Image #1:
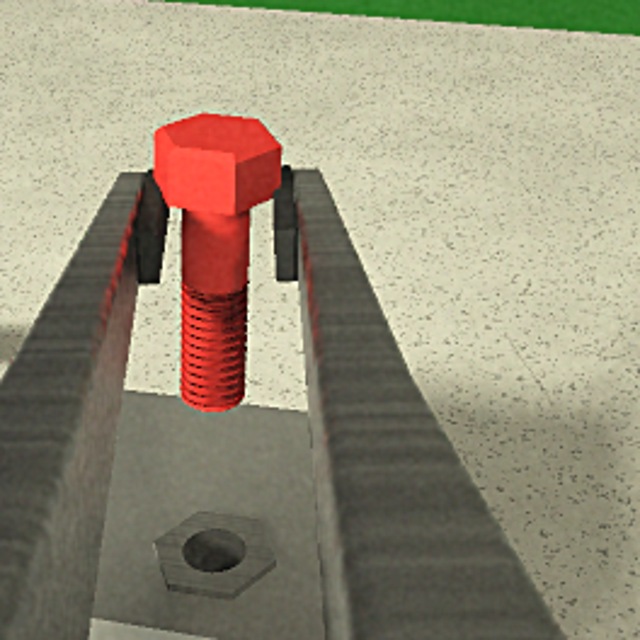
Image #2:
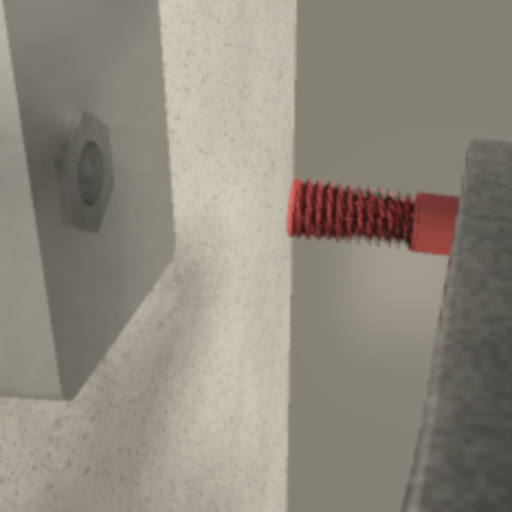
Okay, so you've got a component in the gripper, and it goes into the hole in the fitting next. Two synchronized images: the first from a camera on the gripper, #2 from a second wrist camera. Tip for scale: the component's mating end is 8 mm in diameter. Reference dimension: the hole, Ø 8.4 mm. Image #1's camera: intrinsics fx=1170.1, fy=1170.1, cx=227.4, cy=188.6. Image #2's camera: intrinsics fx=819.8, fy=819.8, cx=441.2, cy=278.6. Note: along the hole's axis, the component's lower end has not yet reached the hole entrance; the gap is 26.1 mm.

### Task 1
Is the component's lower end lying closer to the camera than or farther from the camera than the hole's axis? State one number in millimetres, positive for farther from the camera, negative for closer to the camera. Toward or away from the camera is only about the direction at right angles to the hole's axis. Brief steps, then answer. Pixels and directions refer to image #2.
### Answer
Image #2: leading end at [291, 207], hole at [91, 173]
Image #1: leading end at [212, 394], hole at [214, 550]
Let g be the gap along the axis, d the offset away from image #2's camera, and s the offset downward in image #2
s ≈ 2.4 mm
In image #2 it looks 23.6 mm out along the axis: 0.93 g + 0.37 d = 23.6
In image #1 it looks 0.7 mm across the axis (right is positive): 0.62 d + 0.79 s = 0.7
Solving: g = 26.1 mm, d = -1.9 mm
Answer: -1.9

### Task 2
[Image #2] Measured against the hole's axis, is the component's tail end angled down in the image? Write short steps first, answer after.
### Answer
Leading end at [291, 207]
10 mm back along its center line: [370, 216]
If it were straight, that would be at [370, 213]
The difference has a component of 3.3 px down in the image
At about 7.84 px/mm, that's 3.3 / 7.84 = 0.4 mm
Its tail end leans asin(0.4 / 10) = 2° that way, so its leading end points up in the image
Answer: yes
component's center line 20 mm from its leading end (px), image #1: [215, 245]
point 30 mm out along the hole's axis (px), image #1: [205, 353]
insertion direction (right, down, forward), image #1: [0.03, 0.92, 0.40]
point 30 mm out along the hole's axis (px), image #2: [325, 191]
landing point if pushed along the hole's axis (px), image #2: [84, 192]
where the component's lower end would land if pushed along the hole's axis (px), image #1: [220, 565]

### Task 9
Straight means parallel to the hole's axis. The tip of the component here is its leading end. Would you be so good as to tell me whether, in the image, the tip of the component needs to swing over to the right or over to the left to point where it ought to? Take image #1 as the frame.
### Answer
It needs to swing 3° over to the right.

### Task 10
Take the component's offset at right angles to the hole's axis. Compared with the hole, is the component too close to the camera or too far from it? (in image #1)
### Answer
Too close

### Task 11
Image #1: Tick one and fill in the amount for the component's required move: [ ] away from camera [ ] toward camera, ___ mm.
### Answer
Away from camera, 3.0 mm
